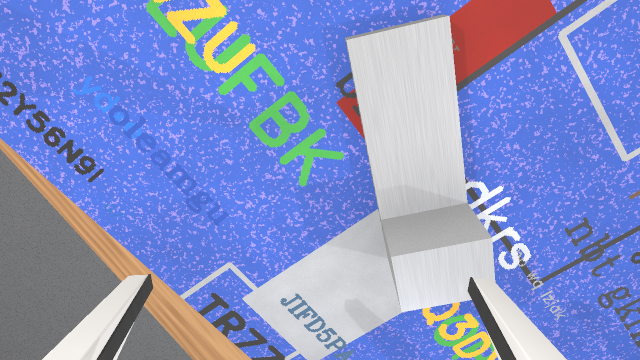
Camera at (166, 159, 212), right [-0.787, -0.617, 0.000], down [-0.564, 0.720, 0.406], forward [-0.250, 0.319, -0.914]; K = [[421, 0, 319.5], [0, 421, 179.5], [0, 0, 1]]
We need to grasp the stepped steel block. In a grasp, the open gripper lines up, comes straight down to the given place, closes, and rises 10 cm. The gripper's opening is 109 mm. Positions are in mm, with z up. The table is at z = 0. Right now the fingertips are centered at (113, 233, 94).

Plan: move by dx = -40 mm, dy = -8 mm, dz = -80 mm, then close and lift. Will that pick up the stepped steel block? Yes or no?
Yes
